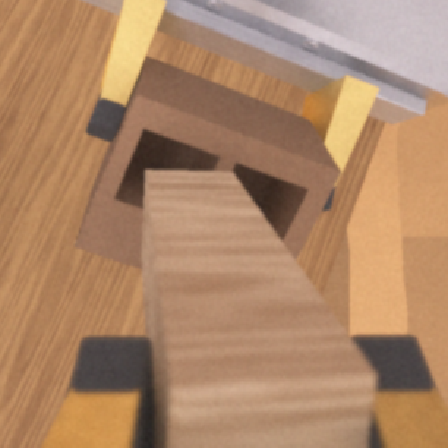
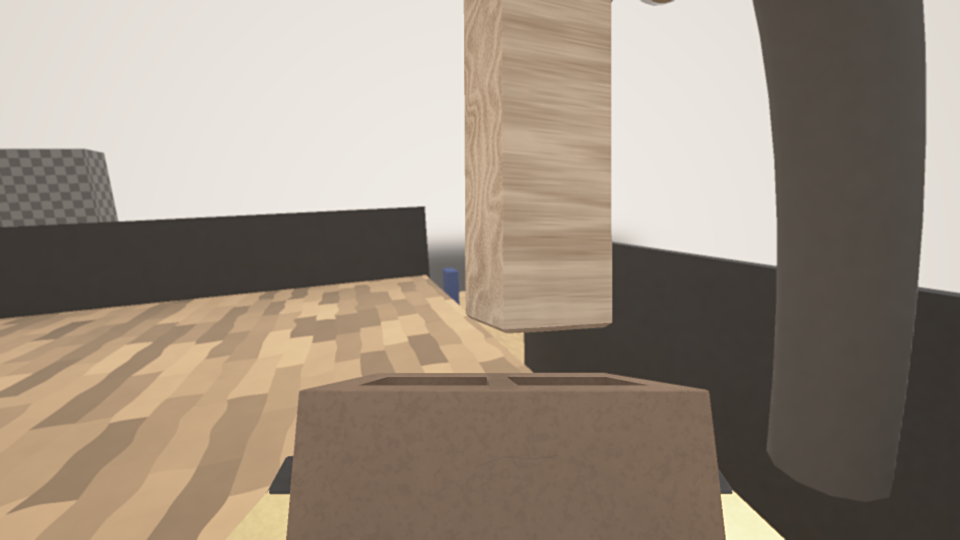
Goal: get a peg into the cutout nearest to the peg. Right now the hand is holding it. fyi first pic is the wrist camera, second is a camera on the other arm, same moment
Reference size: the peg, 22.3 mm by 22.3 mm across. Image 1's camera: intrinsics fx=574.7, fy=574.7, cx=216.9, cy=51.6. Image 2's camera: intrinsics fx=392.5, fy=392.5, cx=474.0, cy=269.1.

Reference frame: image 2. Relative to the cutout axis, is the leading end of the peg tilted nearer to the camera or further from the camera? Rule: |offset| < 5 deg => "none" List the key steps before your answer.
If it were straight, the peg would be seen about 94° from end-on
It's seen about 82° from end-on
Its tail end leans 94 - 82 = 12° nearer to the camera, so its leading end points further from the camera
Answer: Further

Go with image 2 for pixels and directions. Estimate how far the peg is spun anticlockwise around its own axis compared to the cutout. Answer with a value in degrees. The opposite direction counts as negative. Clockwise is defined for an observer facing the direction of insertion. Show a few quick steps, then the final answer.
Across its leading end, its midline runs from (486, 325) to (574, 320)
Matched to the cutout, that would run from (483, 322) to (581, 322)
So it's rolled about 19° anticlockwise
Answer: 19

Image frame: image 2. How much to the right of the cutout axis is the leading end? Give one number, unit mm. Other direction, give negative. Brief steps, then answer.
Leading end at (532, 322), cutout at (568, 380)
Gap along the axis ≈ 11.6 mm
Pushed straight in, it lands at (534, 380)
Its miss has a component of 34.4 px to the left
Scale that way ≈ 5.07 px/mm
Offset = 34.4 / 5.07 = 6.8 mm
Answer: -6.8

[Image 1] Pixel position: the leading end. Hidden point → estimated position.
(186, 212)

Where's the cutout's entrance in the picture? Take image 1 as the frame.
(166, 177)

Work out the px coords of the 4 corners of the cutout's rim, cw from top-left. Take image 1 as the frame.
(143, 128), (220, 156), (189, 225), (113, 199)

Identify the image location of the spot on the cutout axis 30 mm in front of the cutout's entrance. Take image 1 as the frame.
(163, 238)

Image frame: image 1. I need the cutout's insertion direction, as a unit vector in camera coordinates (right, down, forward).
[-0.06, -0.24, 0.97]

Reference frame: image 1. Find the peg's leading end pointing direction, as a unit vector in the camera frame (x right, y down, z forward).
[-0.15, -0.04, 0.99]

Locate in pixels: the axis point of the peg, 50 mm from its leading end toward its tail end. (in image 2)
(531, 81)

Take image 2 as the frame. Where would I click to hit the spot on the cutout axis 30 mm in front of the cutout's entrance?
(561, 235)

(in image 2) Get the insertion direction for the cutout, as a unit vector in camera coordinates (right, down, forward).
[0.00, 0.98, -0.21]

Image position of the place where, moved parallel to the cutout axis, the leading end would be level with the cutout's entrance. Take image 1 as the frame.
(186, 191)
